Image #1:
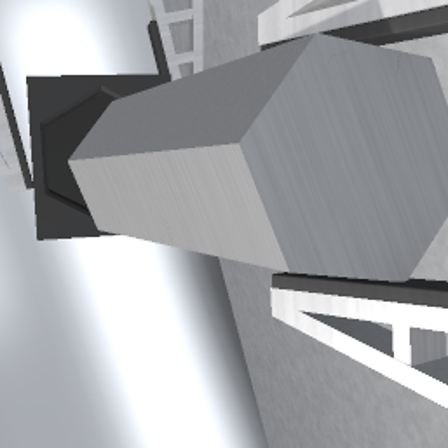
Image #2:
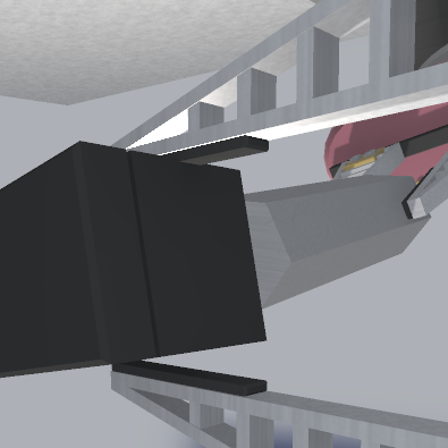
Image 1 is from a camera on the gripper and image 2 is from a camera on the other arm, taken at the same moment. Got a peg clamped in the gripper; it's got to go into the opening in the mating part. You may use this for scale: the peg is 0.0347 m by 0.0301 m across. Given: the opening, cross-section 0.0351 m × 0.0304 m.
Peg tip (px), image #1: x=141, y=170
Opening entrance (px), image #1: x=105, y=156
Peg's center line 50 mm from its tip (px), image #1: x=215, y=167
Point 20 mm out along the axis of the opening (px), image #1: x=110, y=155
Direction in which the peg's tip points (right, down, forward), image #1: [-0.42, -0.06, 0.91]
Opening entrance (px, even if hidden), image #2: x=180, y=274
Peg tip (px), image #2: x=235, y=254
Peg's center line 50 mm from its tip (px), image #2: x=320, y=231
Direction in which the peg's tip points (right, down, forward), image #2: [-0.73, 0.23, -0.65]
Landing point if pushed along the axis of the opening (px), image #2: x=165, y=252
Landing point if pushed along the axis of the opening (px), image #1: x=129, y=169

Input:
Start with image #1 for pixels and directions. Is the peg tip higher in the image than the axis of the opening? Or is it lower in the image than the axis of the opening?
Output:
Lower

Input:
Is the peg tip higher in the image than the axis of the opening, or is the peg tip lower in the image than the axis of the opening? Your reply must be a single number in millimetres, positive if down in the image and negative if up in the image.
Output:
3.5

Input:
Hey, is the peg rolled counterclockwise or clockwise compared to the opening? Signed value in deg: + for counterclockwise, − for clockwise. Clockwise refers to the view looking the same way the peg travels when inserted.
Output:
20

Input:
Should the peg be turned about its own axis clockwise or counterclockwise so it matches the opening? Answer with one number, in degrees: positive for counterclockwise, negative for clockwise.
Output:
-20

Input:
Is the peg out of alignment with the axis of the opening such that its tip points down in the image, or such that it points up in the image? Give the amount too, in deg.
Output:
Down, 1°

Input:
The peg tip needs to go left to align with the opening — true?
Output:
Yes

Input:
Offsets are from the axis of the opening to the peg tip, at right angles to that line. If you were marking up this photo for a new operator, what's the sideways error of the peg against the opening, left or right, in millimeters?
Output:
Right, 6.4 mm
